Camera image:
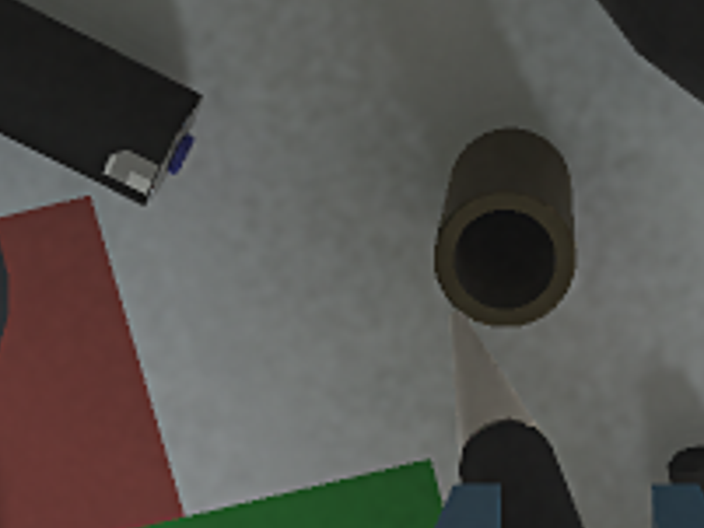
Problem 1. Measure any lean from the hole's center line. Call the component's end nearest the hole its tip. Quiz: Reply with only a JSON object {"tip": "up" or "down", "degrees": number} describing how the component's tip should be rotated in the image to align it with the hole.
{"tip": "down", "degrees": 4}
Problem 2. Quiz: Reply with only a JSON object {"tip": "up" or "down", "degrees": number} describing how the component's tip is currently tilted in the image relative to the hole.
{"tip": "up", "degrees": 4}
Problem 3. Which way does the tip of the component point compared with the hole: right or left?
Left
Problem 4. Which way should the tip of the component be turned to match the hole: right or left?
Right
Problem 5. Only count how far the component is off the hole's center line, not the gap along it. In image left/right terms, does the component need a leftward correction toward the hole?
No
